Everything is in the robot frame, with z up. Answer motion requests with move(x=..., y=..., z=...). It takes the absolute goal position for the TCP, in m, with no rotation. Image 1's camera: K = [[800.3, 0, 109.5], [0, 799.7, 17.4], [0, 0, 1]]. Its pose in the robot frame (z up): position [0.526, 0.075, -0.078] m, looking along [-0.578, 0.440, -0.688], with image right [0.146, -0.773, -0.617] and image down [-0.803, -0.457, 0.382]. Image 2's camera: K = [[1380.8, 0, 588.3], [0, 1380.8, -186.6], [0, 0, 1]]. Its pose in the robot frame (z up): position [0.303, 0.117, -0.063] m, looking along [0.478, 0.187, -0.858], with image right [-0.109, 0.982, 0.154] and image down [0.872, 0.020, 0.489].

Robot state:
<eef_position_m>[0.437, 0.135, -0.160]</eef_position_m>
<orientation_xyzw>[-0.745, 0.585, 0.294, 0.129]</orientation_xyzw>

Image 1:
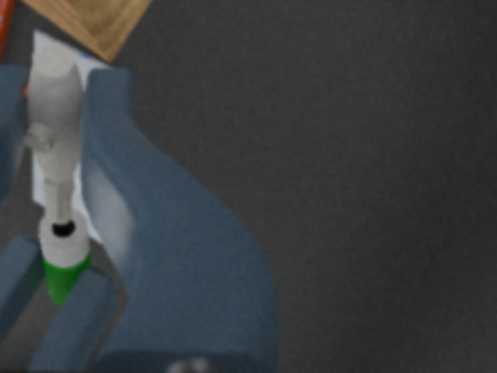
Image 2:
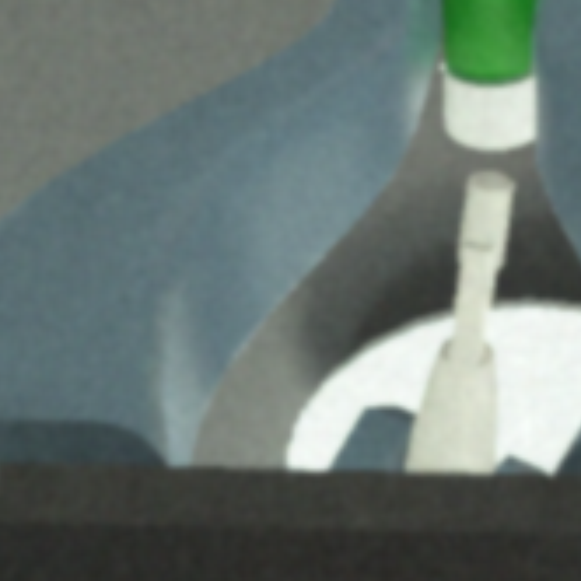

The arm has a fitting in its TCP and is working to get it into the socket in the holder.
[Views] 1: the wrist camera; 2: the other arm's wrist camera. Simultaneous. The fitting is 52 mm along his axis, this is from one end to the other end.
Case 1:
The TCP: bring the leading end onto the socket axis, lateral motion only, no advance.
move(x=0.437, y=0.136, z=-0.161)
